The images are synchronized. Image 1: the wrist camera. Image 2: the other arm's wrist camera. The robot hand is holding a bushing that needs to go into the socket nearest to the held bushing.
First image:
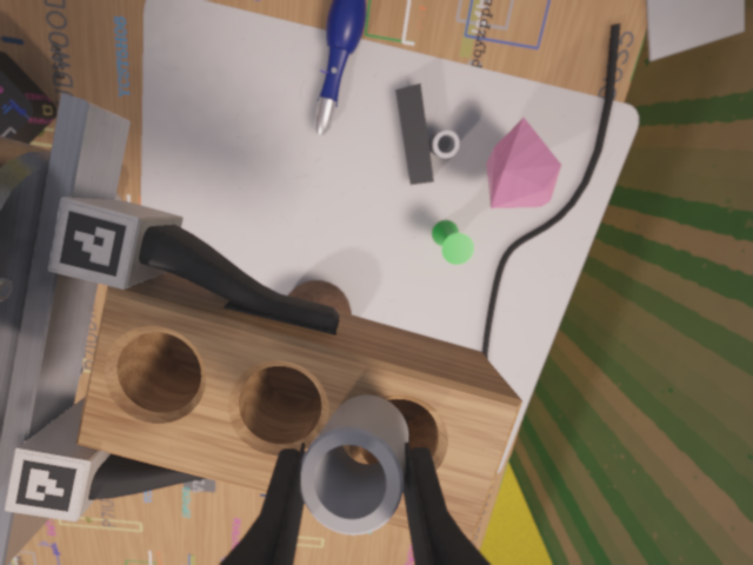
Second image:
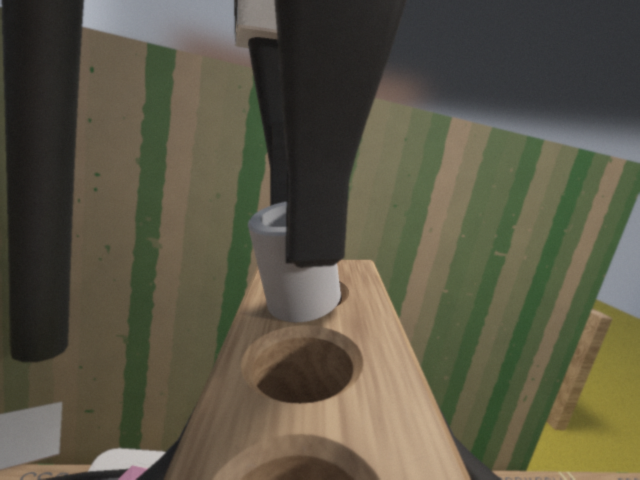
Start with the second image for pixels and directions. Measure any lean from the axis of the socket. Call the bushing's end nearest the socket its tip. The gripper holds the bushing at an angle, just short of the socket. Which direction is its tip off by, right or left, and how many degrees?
Right, 7.4 degrees
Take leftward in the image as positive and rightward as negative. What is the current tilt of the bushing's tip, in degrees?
-7.4°
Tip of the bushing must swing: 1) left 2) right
1
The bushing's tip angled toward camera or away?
away
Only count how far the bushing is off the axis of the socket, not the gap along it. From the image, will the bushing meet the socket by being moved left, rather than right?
No
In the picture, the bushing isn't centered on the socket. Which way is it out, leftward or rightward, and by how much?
Leftward, 0.8 mm
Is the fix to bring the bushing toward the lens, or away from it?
Away from the lens, 8.0 mm.
